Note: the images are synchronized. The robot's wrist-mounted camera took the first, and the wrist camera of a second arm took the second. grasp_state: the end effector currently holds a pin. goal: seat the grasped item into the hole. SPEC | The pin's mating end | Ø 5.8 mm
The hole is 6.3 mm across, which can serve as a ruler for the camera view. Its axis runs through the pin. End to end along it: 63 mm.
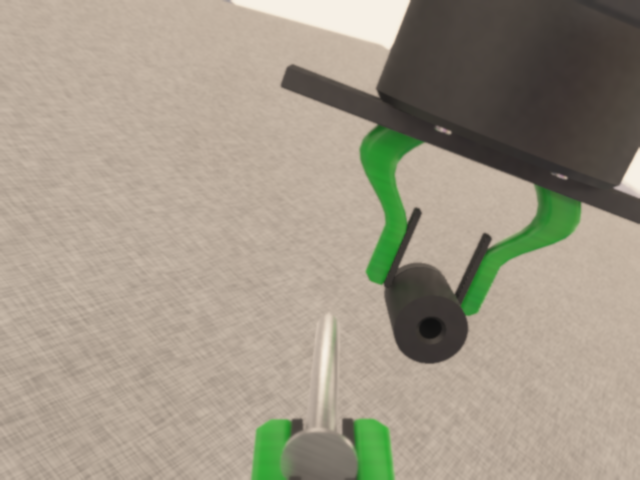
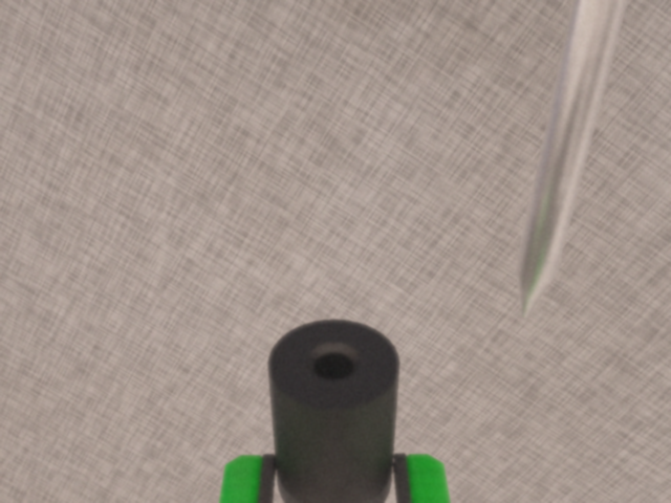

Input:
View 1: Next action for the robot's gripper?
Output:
Tilt the pin's back end 2 deg right, pivoting on its tip. Move the pin 25 mm right and 14 mm to the far side. Then guide it straight in.
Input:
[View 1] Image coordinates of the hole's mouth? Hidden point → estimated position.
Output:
(431, 330)
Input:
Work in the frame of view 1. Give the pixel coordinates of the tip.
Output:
(329, 312)
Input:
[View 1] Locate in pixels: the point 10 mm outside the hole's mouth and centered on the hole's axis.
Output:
(437, 346)
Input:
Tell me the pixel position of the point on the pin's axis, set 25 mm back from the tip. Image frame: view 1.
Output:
(326, 357)
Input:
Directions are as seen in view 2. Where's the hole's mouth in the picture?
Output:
(333, 360)
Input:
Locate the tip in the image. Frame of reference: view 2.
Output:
(524, 315)
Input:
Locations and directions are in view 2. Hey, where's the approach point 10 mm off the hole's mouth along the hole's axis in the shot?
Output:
(333, 310)
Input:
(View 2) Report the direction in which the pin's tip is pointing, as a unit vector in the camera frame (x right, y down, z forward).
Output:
[-0.04, 0.84, 0.54]
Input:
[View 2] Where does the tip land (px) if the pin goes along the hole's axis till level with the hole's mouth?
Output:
(517, 351)
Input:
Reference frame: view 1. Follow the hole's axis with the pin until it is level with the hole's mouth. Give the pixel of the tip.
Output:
(328, 301)
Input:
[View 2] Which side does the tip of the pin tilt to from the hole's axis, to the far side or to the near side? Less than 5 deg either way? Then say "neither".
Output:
neither
